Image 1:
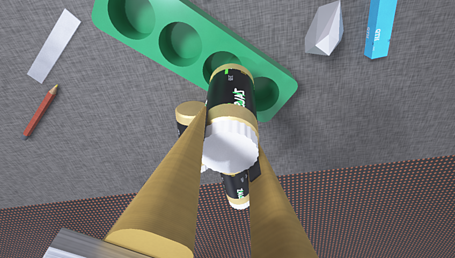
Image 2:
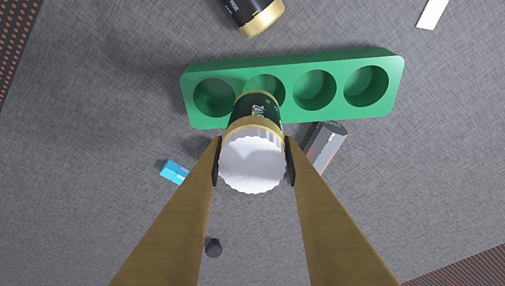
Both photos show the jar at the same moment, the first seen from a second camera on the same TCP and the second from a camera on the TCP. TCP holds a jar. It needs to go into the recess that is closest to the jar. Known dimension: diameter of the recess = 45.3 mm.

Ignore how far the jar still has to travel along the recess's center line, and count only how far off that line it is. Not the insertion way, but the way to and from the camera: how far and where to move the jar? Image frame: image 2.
4 mm closer to the camera
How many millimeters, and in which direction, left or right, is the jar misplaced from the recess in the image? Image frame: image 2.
9 mm, left
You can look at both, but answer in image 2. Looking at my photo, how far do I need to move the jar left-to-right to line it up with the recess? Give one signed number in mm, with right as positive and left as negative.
+9 mm
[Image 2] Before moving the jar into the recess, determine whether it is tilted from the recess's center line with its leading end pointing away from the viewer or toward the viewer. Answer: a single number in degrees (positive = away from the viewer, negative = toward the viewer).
7
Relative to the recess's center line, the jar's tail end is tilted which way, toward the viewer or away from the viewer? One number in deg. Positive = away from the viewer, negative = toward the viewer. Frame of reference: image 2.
-7
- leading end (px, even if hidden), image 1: (231, 83)
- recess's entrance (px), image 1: (222, 71)
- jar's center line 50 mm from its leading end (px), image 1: (230, 112)
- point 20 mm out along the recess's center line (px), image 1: (222, 78)
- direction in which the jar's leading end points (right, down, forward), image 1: [0.04, -0.66, 0.75]
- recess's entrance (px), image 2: (264, 95)
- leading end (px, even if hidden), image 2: (256, 111)
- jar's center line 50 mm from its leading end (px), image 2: (254, 133)
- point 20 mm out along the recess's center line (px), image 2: (264, 103)
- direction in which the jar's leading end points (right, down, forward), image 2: [0.04, -0.46, 0.88]
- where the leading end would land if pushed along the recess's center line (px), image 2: (255, 99)
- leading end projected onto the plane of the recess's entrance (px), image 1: (231, 73)
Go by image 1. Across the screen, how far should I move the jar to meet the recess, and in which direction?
9 mm to the left
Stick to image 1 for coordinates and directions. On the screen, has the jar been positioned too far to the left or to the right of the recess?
It has been positioned too far to the right.
